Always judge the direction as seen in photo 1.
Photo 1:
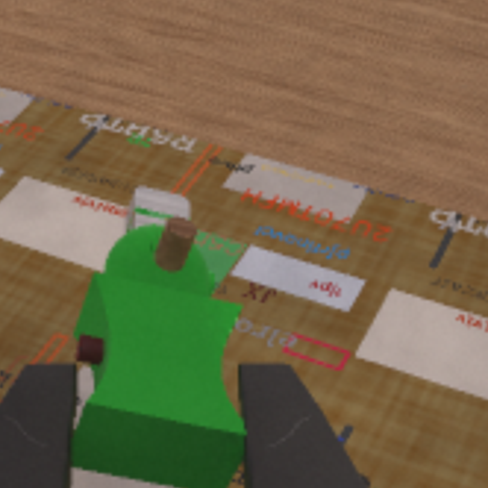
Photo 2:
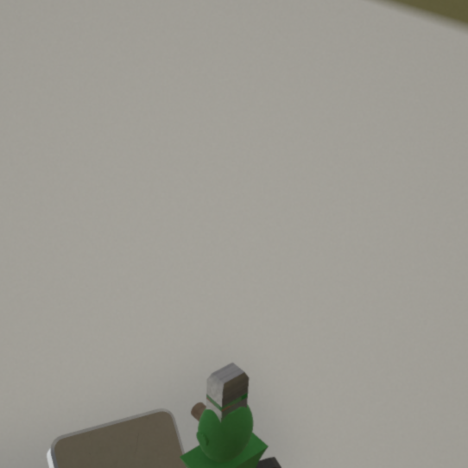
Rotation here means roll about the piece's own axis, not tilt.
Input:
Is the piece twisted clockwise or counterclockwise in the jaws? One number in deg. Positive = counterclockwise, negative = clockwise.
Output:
-17

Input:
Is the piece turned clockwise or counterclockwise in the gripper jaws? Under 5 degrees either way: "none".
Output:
Clockwise
